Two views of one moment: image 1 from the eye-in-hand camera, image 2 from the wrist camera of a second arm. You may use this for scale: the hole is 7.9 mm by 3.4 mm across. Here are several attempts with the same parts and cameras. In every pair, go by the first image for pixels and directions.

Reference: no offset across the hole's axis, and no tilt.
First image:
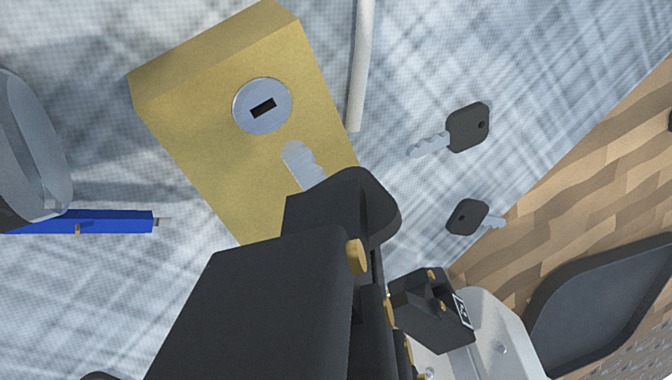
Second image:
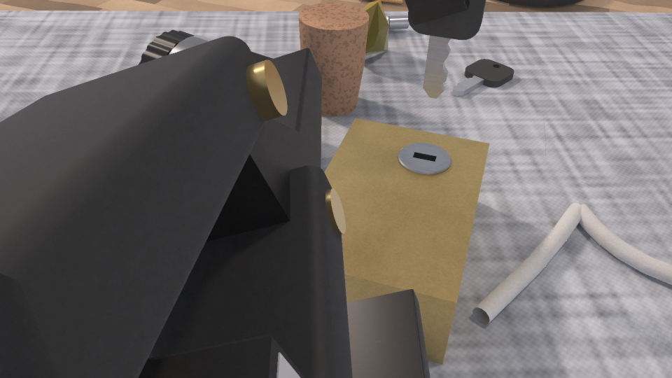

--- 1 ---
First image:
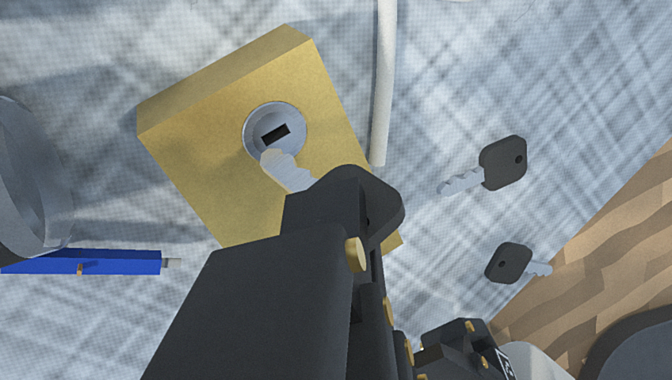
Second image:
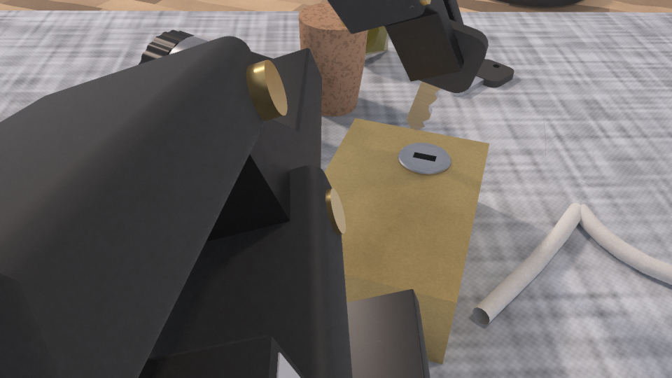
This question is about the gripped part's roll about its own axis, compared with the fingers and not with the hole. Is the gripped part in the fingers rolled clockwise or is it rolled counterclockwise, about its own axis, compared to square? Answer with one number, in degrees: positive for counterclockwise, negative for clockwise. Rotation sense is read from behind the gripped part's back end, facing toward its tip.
-0.6
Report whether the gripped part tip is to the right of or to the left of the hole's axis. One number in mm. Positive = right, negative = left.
-5.0
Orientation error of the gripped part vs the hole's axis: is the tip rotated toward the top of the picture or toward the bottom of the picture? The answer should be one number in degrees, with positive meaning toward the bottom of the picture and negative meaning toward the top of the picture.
-4.7
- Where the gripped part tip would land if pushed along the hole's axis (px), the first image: (258, 140)
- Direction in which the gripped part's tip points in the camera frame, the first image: [-0.60, -0.44, 0.66]
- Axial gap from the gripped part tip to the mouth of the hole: 10.6 mm
